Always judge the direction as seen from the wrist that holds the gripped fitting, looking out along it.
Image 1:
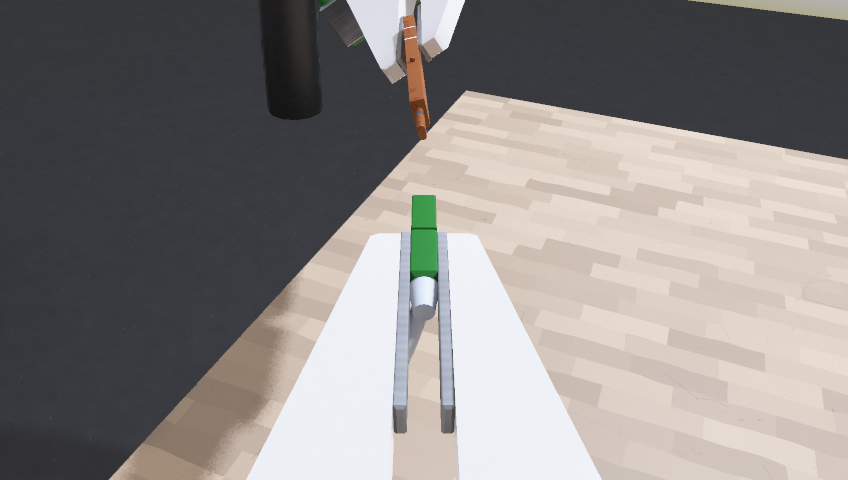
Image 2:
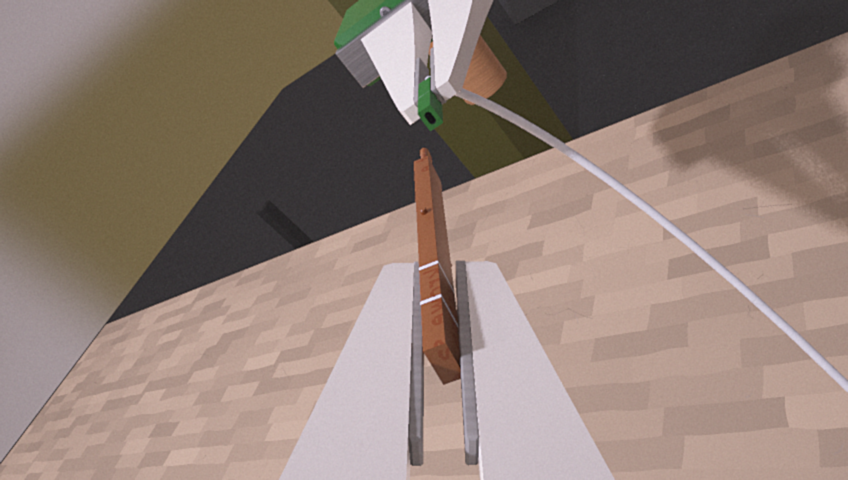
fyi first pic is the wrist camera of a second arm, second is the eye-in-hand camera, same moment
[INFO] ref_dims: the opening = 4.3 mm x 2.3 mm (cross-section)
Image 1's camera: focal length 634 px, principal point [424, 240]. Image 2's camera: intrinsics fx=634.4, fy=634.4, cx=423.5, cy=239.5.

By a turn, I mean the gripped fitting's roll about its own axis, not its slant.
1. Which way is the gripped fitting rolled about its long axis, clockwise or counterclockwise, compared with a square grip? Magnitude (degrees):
Counterclockwise, 22°
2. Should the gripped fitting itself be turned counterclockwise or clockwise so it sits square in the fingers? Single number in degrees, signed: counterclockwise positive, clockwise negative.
-22
